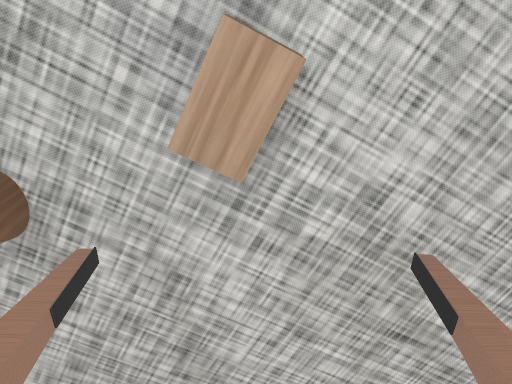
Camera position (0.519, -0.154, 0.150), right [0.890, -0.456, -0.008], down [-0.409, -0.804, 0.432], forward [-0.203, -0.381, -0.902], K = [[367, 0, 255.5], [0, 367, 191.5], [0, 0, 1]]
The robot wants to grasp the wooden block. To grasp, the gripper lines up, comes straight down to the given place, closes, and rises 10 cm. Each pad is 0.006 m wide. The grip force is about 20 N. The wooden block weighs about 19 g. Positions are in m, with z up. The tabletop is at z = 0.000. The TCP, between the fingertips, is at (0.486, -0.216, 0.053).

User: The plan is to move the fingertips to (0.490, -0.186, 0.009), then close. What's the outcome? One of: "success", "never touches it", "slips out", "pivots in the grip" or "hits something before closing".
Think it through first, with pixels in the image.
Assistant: Open fingertips: (103, 131) and (357, 136)
Their height above the table: 0.009 m
Way in: clear.
The fingers overlap it by 0.012 m from their tips.
Width at the pads: 0.035 m
Once gripped, the pads press on it about 20° from head-on.
Weight: about 19 g
Center of mass: (234, 100), 0.015 m horizontally from the middle of where it's gripped
The pads can hold that.
Answer: success
